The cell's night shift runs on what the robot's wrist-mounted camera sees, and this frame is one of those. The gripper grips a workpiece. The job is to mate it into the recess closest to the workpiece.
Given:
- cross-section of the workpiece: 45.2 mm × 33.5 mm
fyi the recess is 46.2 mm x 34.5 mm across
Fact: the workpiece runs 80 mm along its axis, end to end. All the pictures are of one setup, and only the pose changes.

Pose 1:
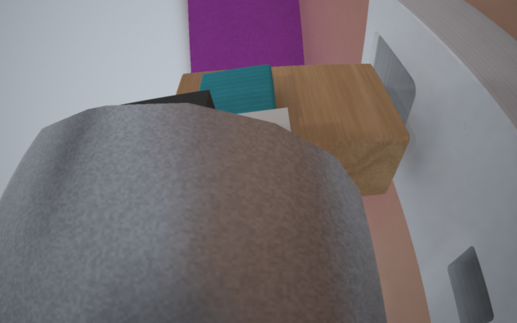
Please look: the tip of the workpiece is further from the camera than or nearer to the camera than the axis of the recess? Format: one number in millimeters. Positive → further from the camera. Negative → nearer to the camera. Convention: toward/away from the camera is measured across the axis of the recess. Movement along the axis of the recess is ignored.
-17.5

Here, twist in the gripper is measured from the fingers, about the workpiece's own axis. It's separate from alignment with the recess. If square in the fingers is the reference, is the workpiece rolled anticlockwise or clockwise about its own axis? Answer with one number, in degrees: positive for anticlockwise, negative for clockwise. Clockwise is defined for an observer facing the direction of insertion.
0

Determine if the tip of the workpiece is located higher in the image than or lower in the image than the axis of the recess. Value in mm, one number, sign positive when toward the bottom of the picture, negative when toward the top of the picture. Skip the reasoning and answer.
16.3

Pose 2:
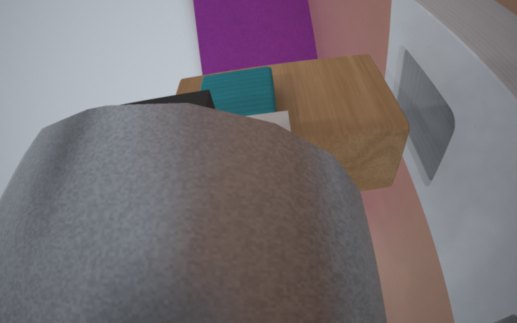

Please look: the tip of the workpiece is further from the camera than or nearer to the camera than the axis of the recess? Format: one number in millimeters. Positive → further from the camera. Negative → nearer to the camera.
0.0

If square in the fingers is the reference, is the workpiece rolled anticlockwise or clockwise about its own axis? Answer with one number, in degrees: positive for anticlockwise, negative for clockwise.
0

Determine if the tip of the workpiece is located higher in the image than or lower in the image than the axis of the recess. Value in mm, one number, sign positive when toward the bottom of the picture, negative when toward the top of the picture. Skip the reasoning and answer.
0.0

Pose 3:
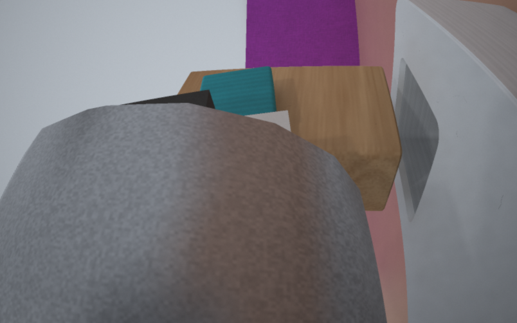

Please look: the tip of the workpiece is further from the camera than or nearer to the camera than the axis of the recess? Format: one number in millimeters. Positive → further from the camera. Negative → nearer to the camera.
7.7

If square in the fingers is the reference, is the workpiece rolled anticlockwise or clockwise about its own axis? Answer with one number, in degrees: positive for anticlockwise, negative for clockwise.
0

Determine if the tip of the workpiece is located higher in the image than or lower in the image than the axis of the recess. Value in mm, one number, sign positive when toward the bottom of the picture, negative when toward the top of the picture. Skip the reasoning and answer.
1.0

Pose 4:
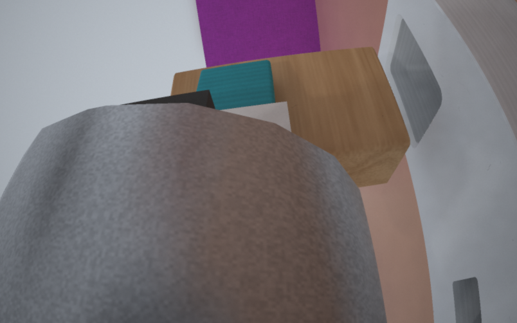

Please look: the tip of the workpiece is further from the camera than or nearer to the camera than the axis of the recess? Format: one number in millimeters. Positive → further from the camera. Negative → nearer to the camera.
-9.8

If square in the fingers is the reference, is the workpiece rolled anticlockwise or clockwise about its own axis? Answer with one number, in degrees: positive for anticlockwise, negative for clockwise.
-13

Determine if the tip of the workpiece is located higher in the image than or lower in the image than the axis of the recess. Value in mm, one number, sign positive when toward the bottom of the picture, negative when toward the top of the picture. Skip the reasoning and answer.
13.4

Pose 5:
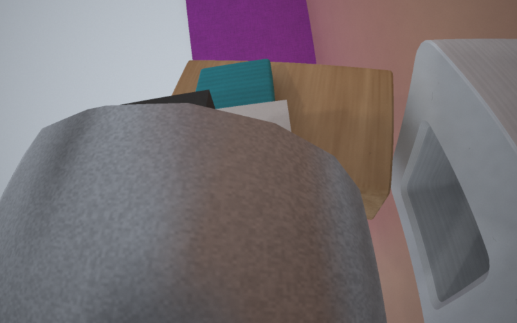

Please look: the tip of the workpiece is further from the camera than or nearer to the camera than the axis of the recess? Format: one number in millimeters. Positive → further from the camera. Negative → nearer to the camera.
17.1

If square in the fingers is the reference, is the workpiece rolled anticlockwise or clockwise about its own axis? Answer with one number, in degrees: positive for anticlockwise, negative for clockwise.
-15

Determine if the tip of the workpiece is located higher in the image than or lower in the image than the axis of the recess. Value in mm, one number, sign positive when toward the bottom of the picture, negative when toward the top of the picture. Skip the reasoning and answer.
-25.4

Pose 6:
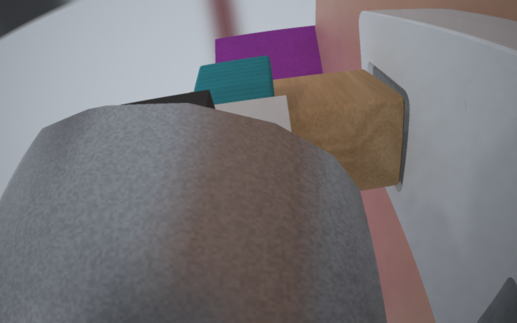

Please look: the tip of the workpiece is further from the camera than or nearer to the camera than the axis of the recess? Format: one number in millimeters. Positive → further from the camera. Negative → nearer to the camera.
0.0

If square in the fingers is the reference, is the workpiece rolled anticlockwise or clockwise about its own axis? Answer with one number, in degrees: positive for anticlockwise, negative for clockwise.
22

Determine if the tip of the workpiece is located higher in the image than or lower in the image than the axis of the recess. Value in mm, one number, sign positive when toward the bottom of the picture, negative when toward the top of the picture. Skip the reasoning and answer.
0.0

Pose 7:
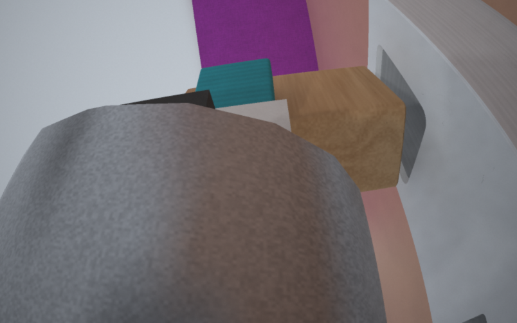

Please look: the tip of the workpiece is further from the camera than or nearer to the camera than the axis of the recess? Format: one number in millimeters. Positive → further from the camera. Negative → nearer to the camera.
-2.4

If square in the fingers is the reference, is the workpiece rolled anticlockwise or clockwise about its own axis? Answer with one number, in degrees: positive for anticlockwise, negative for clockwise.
17

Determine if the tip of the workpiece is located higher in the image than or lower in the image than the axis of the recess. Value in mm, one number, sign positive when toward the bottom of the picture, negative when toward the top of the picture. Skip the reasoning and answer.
2.9

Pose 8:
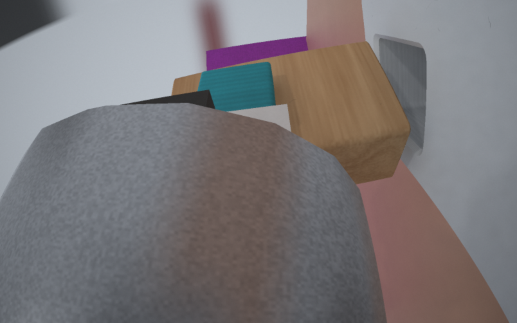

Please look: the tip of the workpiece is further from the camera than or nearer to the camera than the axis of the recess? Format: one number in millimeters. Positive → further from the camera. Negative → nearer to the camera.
1.1

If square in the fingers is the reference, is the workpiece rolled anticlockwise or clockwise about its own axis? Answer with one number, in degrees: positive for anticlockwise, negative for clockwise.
-9

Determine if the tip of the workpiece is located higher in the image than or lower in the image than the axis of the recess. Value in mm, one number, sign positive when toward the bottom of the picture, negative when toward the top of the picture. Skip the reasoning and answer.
7.4
